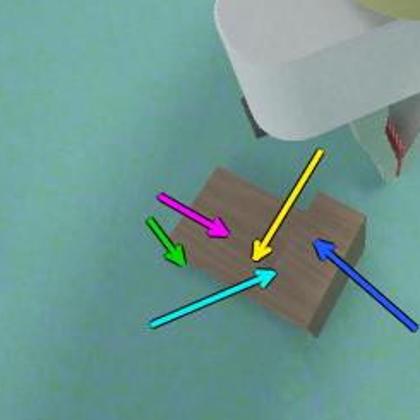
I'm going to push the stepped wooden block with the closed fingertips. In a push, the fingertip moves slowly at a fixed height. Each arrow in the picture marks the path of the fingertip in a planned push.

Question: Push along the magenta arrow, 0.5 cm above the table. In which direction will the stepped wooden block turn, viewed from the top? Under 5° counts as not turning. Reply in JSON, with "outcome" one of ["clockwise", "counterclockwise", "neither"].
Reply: {"outcome": "neither"}
